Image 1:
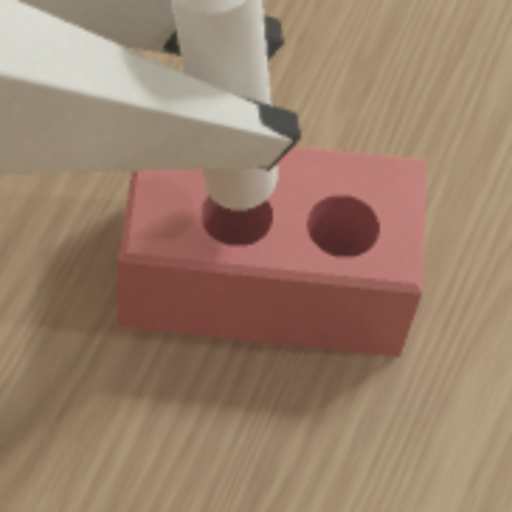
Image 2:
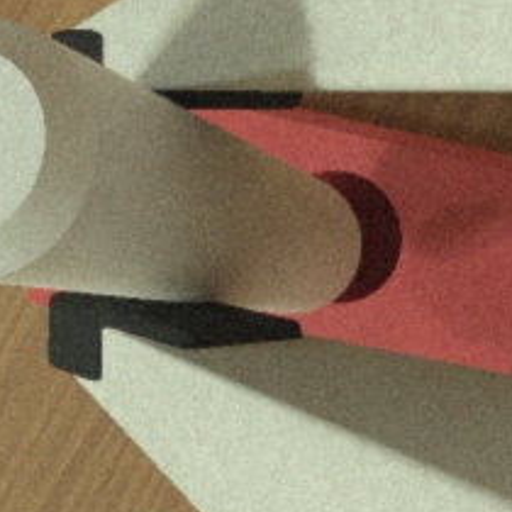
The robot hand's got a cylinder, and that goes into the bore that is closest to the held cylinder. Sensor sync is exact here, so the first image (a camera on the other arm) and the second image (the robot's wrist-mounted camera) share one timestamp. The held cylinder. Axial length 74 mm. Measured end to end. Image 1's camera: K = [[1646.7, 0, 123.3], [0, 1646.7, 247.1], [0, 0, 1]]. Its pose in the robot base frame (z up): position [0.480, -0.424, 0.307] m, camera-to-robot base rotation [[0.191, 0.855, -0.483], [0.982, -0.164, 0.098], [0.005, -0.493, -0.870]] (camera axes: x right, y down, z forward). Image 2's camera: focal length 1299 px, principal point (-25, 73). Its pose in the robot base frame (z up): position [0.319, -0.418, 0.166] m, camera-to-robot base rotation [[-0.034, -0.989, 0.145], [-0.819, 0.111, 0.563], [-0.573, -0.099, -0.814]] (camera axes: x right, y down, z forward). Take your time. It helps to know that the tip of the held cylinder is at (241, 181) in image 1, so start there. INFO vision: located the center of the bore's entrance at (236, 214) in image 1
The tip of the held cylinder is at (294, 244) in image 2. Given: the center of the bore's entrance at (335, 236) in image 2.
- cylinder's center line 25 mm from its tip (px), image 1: (232, 120)
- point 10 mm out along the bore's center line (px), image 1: (240, 188)
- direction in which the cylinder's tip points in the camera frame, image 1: [0.12, 0.40, 0.91]
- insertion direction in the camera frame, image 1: [0.00, 0.49, 0.87]
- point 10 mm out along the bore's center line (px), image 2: (301, 236)
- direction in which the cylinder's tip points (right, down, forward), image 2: [0.45, 0.19, 0.87]
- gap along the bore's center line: 11.3 mm
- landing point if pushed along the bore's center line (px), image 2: (333, 243)
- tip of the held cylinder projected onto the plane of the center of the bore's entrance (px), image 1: (237, 211)
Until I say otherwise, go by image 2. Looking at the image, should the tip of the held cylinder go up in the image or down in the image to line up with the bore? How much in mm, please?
0.8 mm up
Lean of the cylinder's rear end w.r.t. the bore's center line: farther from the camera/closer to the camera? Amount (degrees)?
8.3 degrees closer
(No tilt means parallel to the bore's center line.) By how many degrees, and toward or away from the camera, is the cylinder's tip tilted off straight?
8.3 degrees, away from the camera.
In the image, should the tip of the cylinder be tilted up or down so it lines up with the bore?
up
